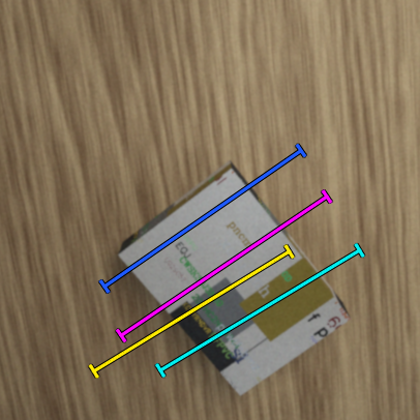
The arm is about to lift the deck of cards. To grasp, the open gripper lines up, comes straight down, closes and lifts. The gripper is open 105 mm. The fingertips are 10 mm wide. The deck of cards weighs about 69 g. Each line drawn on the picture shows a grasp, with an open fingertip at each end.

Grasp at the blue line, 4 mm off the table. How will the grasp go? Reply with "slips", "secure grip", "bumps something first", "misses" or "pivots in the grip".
secure grip
